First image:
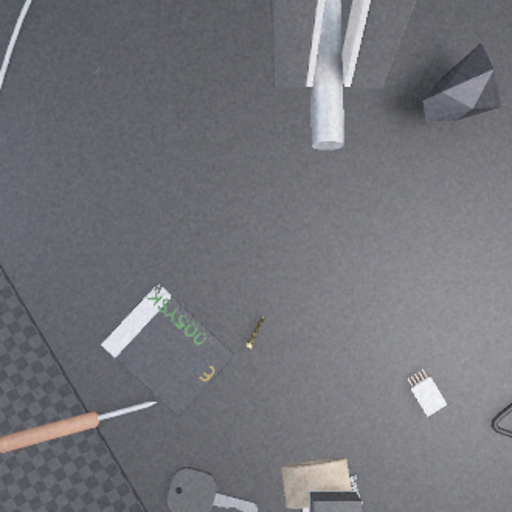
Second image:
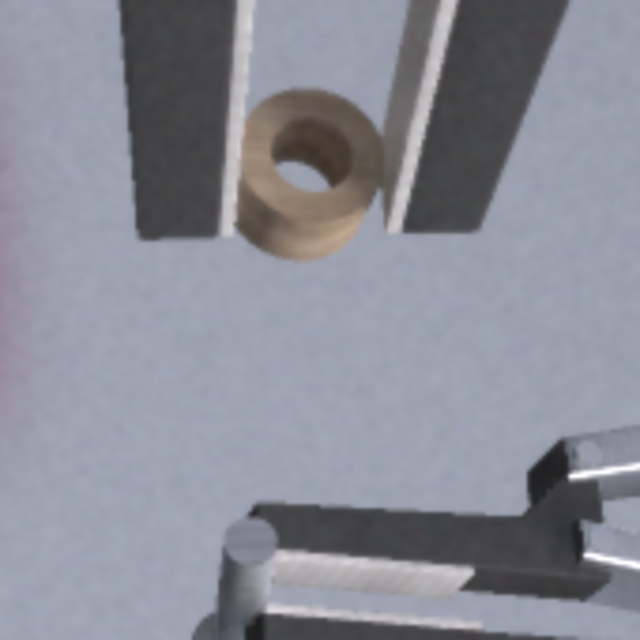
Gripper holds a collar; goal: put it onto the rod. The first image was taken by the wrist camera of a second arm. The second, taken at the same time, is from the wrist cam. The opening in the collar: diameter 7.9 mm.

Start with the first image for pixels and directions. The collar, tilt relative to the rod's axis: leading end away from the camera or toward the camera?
Away
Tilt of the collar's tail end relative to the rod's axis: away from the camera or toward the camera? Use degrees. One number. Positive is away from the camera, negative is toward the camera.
-6
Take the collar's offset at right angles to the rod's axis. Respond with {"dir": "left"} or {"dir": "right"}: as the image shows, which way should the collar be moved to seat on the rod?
{"dir": "right"}
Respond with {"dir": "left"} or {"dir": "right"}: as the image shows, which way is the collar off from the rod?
{"dir": "left"}
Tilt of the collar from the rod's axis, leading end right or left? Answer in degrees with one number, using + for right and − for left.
-9
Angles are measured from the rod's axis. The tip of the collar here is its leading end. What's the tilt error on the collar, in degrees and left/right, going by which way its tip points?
9° left
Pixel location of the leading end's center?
(313, 462)
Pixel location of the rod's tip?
(327, 145)
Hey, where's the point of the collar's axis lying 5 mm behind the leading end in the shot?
(317, 486)
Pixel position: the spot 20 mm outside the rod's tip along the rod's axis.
(329, 230)
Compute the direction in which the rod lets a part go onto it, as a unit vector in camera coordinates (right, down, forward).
[0.00, -0.99, 0.15]
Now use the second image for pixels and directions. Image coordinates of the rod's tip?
(250, 541)
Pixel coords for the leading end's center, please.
(293, 197)
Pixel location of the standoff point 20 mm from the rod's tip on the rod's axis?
(260, 474)
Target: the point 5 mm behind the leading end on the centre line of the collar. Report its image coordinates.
(304, 171)
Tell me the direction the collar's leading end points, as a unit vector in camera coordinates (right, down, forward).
[-0.11, 0.26, 0.96]
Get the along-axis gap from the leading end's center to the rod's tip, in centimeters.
7.10 cm
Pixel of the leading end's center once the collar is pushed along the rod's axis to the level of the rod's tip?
(249, 513)
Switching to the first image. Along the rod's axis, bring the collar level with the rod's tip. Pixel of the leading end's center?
(309, 145)
